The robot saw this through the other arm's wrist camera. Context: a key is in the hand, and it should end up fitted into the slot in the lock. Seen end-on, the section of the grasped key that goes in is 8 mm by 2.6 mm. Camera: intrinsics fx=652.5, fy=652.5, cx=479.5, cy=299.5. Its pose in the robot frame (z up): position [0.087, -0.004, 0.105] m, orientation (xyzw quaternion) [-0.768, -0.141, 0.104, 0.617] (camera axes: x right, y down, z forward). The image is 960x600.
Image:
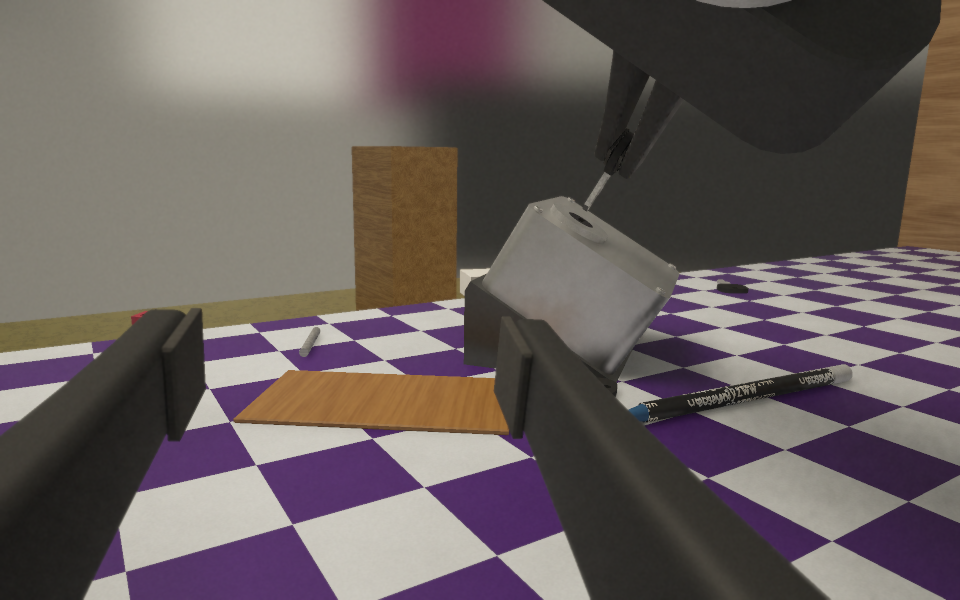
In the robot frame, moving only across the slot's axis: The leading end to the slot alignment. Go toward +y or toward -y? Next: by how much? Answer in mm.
Hard to tell from this view: somewhere between 11 mm -y and 1 mm -y. I'd look again from closer, or from another side.
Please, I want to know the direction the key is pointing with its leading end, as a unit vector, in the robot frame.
[-0.50, -0.01, -0.87]
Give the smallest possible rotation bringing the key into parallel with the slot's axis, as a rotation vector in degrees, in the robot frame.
[1, 1, 0]
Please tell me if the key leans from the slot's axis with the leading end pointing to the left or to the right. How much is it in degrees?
0.5 deg right
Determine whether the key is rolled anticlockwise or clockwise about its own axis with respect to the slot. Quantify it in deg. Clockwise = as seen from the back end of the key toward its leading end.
Can't tell exactly from this view: somewhere between 21.0 deg clockwise and 9.0 deg anticlockwise. I'd look again from closer, or from another side.
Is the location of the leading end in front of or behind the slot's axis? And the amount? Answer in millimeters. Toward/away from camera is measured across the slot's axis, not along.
Hard to tell from this view: probably between 1 mm in front and 11 mm behind. I'd look again from closer, or from another side.
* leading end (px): (584, 210)
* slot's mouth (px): (581, 219)
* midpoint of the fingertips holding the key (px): (618, 158)
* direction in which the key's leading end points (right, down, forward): [-0.48, 0.81, 0.34]
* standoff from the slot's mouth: 4 mm
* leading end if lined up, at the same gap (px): (585, 212)
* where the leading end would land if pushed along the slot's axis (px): (580, 217)
